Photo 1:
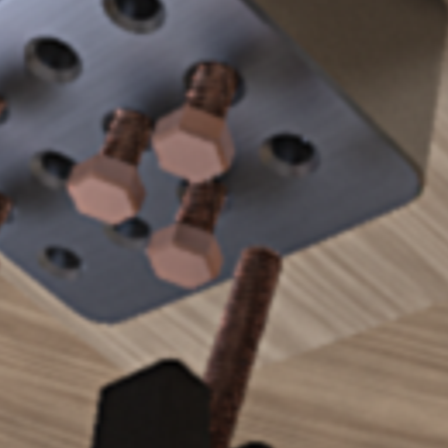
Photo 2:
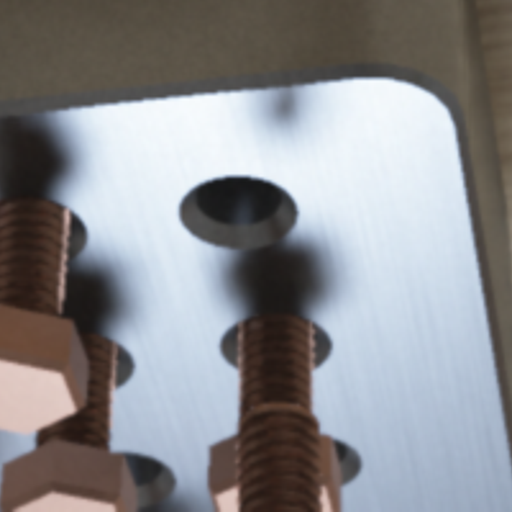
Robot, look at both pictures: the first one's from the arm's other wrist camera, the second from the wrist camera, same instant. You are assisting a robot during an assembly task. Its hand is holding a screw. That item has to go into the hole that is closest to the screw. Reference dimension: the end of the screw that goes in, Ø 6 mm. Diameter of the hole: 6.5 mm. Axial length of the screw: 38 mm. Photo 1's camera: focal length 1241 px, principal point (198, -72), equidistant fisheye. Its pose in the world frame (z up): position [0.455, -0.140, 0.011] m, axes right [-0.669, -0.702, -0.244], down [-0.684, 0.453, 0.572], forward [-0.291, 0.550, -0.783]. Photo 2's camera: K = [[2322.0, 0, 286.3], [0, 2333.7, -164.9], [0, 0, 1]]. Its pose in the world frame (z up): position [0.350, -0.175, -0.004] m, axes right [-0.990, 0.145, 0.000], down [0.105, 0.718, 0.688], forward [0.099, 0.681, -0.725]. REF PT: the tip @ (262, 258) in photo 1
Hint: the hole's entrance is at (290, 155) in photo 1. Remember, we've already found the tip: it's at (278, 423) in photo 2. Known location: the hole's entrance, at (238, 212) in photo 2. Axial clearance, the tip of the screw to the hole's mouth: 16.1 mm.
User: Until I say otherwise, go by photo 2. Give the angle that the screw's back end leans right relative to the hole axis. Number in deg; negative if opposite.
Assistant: 1
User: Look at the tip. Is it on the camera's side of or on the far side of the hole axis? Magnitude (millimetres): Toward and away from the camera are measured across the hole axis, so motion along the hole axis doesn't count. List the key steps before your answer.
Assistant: Photo 2: tip at (278, 423), hole at (238, 212)
Photo 1: tip at (262, 258), hole at (290, 155)
Let g be the gap along the axis, d the offset away from photo 2's camera, and s the offset to the right in photo 2
s ≈ 3.0 mm
In photo 2 it looks 14.4 mm out along the axis: 0.8 g + 0.61 d - 0.01 s = 14.4
In photo 1 it looks 0.1 mm across the axis (right is positive): -0.74 d + 0.67 s = 0.1
Solving: g = 16.1 mm, d = 2.6 mm
So: Far side, 2.6 mm
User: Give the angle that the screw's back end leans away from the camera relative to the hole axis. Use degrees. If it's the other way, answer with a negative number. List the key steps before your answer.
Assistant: If it were straight, the screw would be seen about 58° from end-on
It's seen about 59° from end-on
Its back end leans 59 - 58 = 1° away from the camera, so its tip points towards the camera
So: 1
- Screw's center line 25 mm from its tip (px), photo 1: (215, 412)
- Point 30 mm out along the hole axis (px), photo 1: (243, 322)
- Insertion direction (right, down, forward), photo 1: [0.24, -0.57, 0.78]
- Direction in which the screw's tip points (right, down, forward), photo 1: [0.26, -0.59, 0.76]
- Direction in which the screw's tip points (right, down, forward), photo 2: [-0.02, -0.71, 0.70]
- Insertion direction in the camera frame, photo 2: [0.00, -0.69, 0.73]
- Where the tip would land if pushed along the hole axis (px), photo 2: (278, 234)
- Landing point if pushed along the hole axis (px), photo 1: (285, 173)
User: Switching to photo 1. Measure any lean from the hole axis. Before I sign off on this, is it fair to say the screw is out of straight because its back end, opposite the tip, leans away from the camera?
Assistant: Yes
